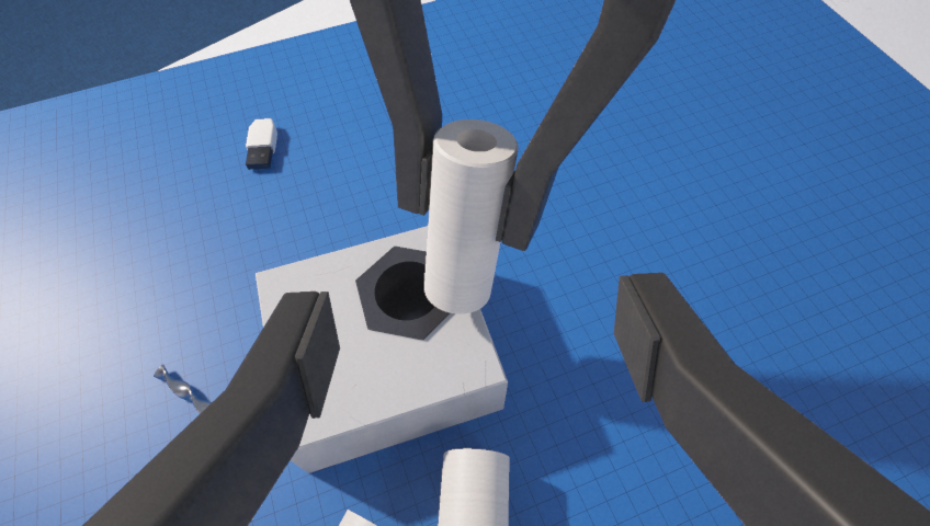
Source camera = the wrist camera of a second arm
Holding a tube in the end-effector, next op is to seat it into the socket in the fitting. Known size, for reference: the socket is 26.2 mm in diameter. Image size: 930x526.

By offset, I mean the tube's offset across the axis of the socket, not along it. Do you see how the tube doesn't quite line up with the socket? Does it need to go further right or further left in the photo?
It needs to go further left.
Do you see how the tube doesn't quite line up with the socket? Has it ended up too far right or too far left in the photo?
It's ended up too far right.
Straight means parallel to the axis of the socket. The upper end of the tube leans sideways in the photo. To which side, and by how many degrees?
Right, 8.4°
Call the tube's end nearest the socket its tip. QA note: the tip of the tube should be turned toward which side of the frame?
Right
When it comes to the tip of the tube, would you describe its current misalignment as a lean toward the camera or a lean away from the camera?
Toward
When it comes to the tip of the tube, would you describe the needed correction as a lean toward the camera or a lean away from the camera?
Away
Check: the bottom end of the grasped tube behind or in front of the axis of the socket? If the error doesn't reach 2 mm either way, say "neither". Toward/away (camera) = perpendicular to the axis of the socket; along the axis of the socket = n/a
in front
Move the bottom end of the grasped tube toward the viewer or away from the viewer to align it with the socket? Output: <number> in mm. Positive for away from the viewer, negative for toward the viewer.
8.1
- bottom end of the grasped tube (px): (457, 288)
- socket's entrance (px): (407, 290)
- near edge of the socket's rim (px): (411, 320)
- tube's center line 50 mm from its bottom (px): (471, 178)
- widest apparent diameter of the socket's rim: 67 px
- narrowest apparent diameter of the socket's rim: 58 px
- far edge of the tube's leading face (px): (452, 264)
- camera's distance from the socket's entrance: 21.7 cm
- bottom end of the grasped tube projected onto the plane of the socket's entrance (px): (458, 301)
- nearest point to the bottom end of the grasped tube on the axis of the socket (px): (404, 276)
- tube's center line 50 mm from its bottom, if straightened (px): (453, 207)
